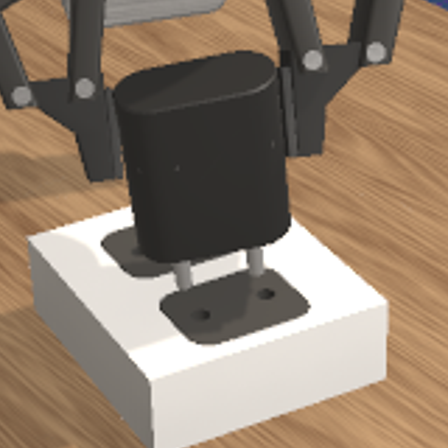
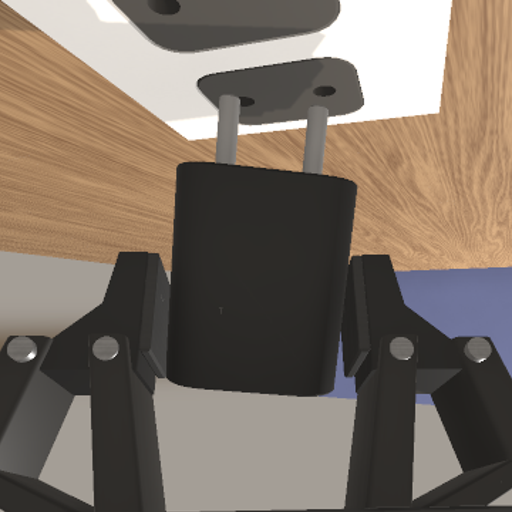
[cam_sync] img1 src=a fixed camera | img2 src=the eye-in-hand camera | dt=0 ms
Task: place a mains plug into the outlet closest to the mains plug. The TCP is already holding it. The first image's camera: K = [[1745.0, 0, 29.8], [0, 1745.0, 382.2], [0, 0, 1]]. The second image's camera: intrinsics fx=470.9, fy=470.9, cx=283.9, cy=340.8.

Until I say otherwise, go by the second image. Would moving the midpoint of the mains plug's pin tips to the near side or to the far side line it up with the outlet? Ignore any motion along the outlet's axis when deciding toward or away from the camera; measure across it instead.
far side
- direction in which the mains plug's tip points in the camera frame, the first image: [0.17, 0.72, 0.67]

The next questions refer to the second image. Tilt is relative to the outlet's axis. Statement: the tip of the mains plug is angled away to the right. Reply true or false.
true

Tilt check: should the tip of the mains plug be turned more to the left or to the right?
left
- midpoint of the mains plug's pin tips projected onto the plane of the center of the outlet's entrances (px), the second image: (274, 82)

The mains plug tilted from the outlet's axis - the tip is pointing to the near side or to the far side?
near side

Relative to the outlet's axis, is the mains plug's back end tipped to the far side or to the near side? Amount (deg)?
6.1° to the far side
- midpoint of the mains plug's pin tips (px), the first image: (220, 278)
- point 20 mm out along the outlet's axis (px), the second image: (283, 186)
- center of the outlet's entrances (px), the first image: (233, 304)

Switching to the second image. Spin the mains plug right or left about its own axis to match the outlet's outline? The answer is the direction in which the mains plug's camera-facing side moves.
left

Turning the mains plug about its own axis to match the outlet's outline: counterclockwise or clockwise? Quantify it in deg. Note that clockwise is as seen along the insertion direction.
19.0° counterclockwise
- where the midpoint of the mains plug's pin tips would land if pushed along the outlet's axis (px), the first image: (220, 291)

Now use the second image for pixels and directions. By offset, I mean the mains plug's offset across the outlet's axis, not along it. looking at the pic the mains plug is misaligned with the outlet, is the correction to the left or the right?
to the right

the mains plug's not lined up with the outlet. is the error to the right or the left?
to the left
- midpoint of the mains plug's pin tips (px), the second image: (274, 101)
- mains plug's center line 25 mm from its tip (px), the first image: (210, 203)
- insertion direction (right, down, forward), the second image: [0.00, -1.00, -0.06]
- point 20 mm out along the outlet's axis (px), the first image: (231, 238)
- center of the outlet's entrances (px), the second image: (283, 96)
